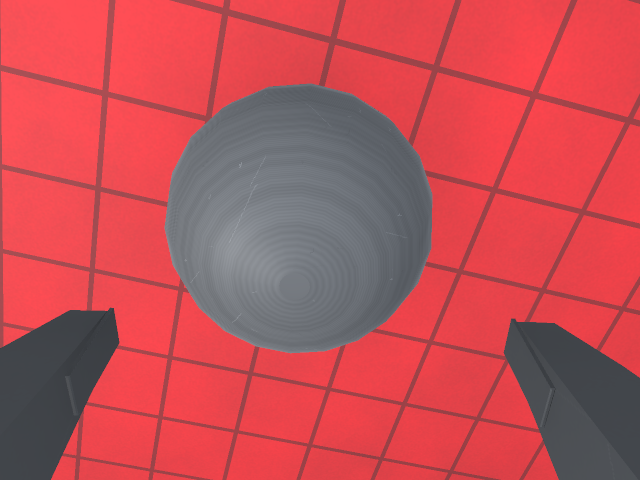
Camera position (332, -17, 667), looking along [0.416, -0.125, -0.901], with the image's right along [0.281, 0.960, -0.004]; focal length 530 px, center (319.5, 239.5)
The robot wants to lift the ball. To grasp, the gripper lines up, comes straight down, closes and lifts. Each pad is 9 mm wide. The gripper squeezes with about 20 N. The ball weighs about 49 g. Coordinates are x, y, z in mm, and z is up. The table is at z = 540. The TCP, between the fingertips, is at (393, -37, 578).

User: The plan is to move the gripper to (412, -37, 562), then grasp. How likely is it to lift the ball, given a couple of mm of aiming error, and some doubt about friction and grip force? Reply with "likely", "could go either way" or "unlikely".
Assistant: unlikely
